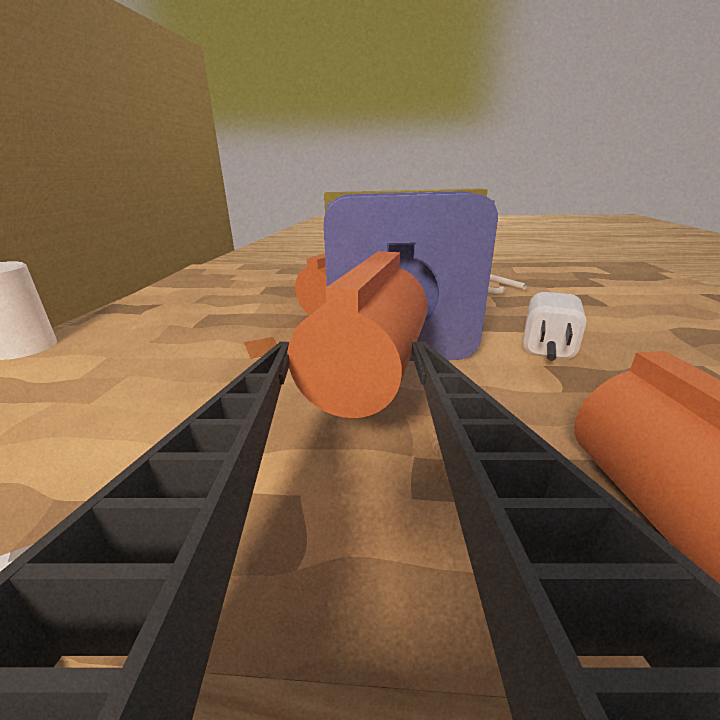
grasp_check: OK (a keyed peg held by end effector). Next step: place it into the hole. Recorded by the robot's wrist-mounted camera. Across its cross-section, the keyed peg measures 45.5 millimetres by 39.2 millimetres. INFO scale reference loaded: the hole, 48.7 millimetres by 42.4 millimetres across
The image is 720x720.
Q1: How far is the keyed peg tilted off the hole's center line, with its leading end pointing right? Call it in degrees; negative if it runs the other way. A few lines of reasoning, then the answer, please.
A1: Leading end at (386, 306)
50 mm back along its center line: (358, 344)
If it were straight, that would be at (397, 350)
The difference has a component of 35.4 px left
At about 2.7 px/mm, that's 35.4 / 2.7 = 13.1 mm
Its tail end leans asin(13.1 / 50) = 15° that way, so its leading end points right
So: 15
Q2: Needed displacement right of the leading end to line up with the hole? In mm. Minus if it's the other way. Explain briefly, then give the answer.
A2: Leading end at (386, 306), hole at (400, 296)
Gap along the axis ≈ 23.3 mm
Pushed straight in, it lands at (383, 292)
Its miss has a component of 14.9 px left
Scale that way ≈ 1.86 px/mm
Offset = 14.9 / 1.86 = 8.0 mm
So: 8.0
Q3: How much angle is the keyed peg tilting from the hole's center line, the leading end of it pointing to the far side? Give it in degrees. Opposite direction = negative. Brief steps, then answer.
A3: Leading end at (386, 306)
50 mm back along its center line: (358, 344)
If it were straight, that would be at (397, 350)
The difference has a component of 14.6 px to the near side
At about 2.45 px/mm, that's 14.6 / 2.45 = 6.0 mm
Its tail end leans asin(6.0 / 50) = 7° that way, so its leading end points to the far side
So: 7
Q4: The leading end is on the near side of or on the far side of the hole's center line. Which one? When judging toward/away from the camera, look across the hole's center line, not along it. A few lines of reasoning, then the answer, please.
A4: Leading end at (386, 306), hole at (400, 296)
Gap along the axis ≈ 23.3 mm
Pushed straight in, it lands at (383, 292)
Its miss has a component of 9.4 px to the near side
Scale that way ≈ 1.77 px/mm
Offset = 9.4 / 1.77 = 5.3 mm
So: Near side
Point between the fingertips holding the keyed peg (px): (352, 346)
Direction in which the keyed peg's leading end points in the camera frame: [0.29, -0.41, 0.87]
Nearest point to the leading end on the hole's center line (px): (405, 311)
